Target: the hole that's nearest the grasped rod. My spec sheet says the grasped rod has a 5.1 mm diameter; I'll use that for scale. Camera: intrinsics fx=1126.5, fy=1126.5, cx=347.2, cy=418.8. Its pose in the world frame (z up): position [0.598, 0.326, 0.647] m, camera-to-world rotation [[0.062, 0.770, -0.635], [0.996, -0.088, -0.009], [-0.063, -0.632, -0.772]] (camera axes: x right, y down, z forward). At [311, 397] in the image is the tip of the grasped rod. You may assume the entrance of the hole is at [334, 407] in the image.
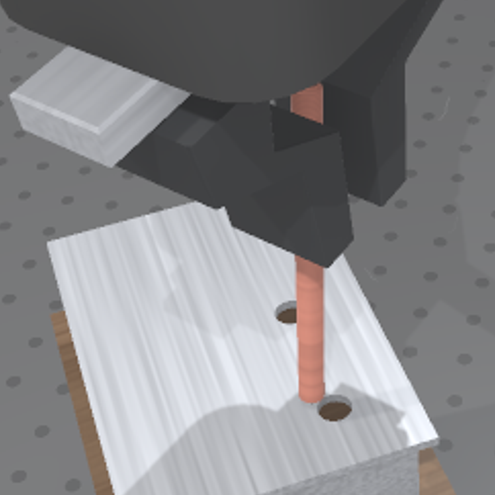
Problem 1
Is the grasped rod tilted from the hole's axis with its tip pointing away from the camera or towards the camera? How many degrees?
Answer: 6.9° towards
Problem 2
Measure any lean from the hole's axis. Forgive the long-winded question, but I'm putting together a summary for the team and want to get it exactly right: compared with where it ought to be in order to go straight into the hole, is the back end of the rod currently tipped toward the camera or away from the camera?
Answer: Away
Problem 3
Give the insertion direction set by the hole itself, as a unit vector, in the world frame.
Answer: [0.00, 0.00, -1.00]
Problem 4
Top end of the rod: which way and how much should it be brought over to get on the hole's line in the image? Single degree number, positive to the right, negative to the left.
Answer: -4.9°
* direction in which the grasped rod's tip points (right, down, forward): [-0.01, 0.73, 0.69]
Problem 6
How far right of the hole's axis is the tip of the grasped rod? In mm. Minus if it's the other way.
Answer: -4
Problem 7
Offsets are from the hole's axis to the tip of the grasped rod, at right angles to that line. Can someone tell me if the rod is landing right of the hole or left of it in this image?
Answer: It's landing left of it.
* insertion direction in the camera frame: [0.06, 0.63, 0.77]
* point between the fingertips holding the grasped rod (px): [319, 202]
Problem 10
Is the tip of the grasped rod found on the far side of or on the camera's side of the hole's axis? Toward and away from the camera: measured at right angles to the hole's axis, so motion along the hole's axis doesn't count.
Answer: camera's side
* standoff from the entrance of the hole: 6 mm
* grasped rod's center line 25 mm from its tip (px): [310, 293]
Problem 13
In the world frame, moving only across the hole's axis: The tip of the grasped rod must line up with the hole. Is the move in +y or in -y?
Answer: +y
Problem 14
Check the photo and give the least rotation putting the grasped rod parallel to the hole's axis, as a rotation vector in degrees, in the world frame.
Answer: [5, 7, 0]
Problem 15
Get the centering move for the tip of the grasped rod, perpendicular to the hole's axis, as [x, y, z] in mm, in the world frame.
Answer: [-1.8, 4.1, 0.0]
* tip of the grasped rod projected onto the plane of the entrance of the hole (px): [314, 416]
